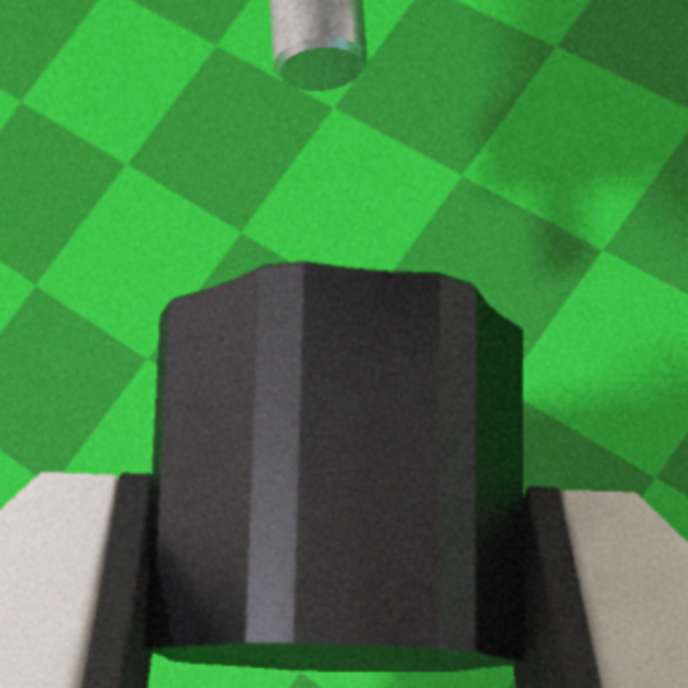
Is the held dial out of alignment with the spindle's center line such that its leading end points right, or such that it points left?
Right
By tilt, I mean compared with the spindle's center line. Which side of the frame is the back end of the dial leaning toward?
Left
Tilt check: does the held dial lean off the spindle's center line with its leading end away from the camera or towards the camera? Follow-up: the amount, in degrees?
Away, 3°
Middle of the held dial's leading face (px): [340, 332]
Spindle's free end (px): [321, 69]
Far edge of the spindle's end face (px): [322, 90]
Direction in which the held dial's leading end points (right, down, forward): [0.03, -0.99, 0.17]
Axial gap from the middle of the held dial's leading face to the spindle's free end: 18.9 mm
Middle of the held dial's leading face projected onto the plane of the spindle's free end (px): [320, 70]
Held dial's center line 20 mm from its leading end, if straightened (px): [361, 626]
